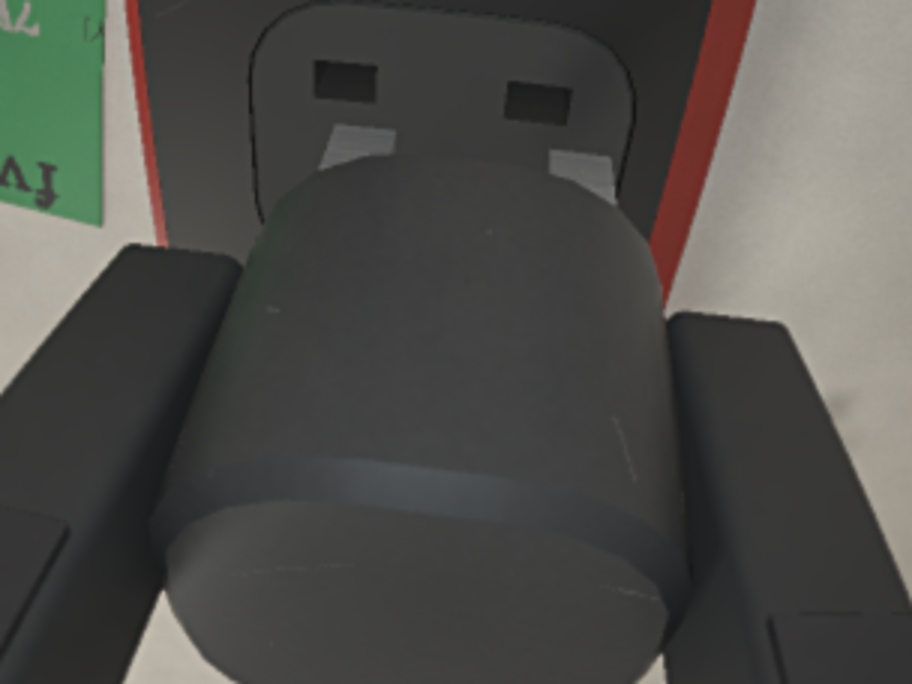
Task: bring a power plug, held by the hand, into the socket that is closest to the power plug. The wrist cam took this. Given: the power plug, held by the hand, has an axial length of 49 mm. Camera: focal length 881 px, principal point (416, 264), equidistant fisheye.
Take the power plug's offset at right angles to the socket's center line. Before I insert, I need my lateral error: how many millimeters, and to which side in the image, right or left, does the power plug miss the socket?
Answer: 4.3 mm, right
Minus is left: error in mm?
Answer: 4.3 mm
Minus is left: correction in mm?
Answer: -4.3 mm
